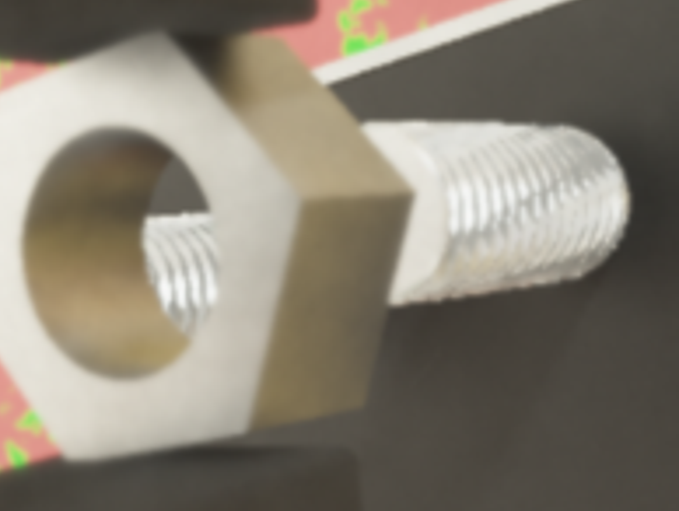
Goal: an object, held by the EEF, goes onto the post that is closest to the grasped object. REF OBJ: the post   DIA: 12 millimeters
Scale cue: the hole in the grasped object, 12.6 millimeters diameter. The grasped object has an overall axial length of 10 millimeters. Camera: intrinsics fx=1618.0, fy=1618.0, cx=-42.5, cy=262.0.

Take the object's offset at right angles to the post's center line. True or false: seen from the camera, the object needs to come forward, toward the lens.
False
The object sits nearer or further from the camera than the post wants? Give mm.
Nearer, 5.2 mm.
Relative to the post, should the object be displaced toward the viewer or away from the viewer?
Away from the viewer
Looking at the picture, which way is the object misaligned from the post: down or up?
Down
